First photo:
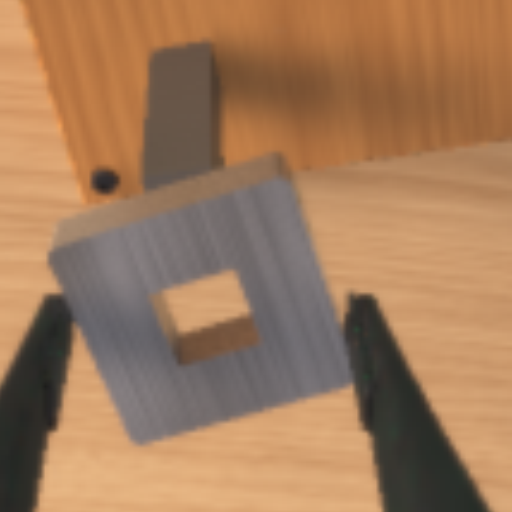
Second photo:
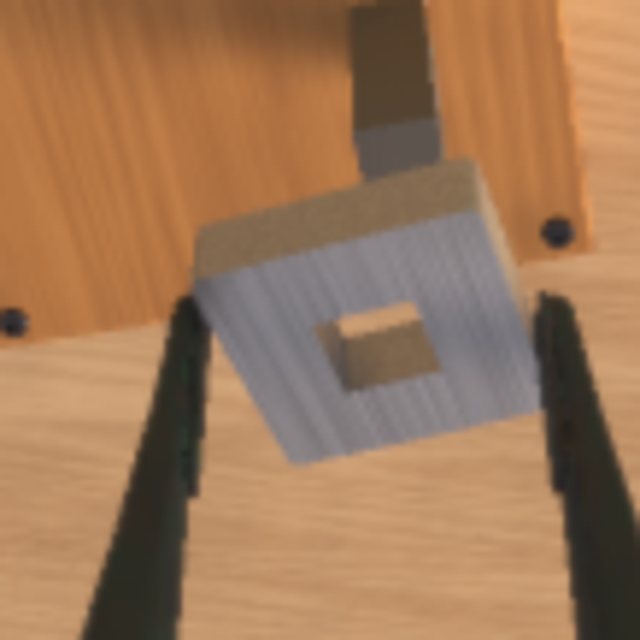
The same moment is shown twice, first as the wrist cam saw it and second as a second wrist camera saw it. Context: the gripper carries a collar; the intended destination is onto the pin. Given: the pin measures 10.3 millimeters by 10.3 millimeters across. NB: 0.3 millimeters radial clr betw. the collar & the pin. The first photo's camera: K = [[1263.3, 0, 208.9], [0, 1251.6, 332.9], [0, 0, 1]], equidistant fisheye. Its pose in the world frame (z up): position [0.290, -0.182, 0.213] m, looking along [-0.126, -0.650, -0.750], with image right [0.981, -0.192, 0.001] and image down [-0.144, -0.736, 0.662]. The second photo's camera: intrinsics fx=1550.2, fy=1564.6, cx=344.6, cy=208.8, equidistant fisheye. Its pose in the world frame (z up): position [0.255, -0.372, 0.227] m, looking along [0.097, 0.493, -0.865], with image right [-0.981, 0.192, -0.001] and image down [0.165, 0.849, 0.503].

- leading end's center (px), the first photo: (206, 287)
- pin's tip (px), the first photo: (183, 200)
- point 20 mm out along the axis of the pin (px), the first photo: (180, 288)
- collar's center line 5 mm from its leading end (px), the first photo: (205, 306)
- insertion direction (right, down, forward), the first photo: [0.00, -0.66, 0.75]
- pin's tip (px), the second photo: (401, 162)
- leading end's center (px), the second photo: (376, 292)
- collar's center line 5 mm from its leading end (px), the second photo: (377, 326)
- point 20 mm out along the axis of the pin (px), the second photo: (407, 251)
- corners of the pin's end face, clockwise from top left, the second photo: (351, 132), (436, 117), (450, 192), (367, 206)
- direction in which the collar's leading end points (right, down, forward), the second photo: [0.00, -0.66, 0.75]
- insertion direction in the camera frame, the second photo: [0.00, -0.50, 0.86]
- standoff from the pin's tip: 23.5 mm
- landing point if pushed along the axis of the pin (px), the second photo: (373, 184)
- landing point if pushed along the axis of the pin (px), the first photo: (206, 183)

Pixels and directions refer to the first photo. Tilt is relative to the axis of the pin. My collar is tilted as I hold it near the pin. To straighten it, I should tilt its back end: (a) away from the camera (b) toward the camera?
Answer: a

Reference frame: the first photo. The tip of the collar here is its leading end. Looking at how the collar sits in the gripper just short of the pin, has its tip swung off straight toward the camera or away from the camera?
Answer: Its tip has swung 11° away from the camera.

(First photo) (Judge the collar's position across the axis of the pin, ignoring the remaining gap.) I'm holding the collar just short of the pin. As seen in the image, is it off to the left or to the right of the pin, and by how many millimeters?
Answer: To the right, 3.3 mm

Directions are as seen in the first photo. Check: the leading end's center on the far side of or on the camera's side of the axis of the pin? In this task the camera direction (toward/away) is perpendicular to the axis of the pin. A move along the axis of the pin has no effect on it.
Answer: camera's side

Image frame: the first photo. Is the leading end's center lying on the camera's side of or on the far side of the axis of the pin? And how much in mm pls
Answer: camera's side, 3.0 mm

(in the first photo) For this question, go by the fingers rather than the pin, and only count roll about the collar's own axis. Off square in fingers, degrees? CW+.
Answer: -19°

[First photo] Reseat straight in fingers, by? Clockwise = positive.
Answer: +19°

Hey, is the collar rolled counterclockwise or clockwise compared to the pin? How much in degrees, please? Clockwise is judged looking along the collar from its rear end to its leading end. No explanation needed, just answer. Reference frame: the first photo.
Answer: counterclockwise, 8 degrees

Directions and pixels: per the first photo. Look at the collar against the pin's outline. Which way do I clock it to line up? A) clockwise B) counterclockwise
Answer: A

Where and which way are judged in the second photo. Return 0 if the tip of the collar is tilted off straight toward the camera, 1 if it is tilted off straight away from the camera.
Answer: 0
